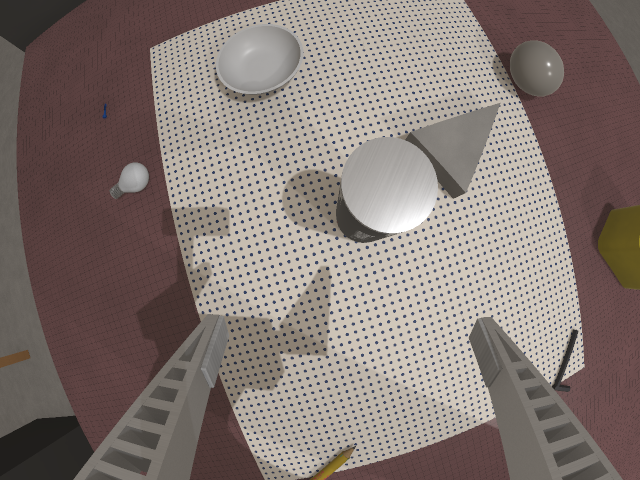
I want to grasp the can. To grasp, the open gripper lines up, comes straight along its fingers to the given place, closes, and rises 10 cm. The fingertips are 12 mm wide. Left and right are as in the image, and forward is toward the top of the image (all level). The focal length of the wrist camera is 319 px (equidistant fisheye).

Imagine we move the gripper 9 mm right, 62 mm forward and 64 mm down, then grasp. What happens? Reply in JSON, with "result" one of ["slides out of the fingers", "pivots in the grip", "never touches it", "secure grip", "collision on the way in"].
{"result": "secure grip"}

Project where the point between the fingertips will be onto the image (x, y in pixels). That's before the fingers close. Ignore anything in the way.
(359, 198)

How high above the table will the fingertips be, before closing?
115 mm
